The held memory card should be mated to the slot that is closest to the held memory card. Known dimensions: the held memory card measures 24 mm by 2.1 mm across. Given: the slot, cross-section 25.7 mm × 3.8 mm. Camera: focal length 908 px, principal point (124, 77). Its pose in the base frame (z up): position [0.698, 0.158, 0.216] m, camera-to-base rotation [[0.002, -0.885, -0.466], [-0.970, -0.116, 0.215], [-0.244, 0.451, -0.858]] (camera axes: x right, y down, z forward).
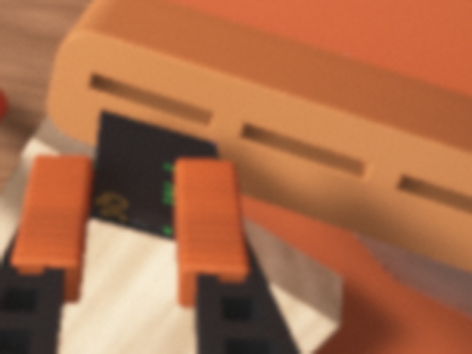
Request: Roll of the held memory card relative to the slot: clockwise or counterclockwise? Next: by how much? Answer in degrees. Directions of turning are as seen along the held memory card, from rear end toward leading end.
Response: clockwise, 5 degrees
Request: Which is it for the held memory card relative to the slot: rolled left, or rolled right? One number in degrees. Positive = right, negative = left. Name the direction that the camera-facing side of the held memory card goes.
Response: 5
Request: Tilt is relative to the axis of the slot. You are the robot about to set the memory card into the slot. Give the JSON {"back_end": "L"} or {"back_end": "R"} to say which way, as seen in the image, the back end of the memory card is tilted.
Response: {"back_end": "R"}
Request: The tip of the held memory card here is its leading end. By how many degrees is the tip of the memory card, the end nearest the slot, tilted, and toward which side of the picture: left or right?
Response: 12° to the left
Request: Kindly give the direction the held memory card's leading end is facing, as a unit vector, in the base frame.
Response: [0.04, 0.21, -0.98]
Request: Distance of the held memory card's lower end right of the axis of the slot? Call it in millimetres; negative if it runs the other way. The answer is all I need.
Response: 3.5
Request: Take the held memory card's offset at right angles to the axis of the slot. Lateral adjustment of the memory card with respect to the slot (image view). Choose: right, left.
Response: Left
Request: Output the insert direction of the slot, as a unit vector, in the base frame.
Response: [0.00, 0.00, -1.00]
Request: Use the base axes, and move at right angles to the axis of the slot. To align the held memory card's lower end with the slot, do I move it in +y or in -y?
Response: +y
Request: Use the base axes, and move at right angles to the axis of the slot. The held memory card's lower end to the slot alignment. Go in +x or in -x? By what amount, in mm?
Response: +x, 2.8 mm
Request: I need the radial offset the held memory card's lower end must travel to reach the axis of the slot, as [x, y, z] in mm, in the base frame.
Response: [2.8, 2.8, 0.0]
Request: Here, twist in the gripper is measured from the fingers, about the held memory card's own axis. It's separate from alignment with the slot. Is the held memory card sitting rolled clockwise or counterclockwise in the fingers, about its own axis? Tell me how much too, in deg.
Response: clockwise, 17 degrees
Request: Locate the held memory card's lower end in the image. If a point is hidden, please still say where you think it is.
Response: (158, 129)
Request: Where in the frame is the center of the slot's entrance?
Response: (151, 101)
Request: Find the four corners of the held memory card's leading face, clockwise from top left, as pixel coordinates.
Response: (101, 107), (217, 141), (213, 149), (98, 116)
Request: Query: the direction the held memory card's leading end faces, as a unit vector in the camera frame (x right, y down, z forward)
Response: [0.03, -0.50, 0.87]
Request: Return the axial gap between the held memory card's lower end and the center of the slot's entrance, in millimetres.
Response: 5.7 mm
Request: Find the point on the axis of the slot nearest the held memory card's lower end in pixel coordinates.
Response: (144, 115)
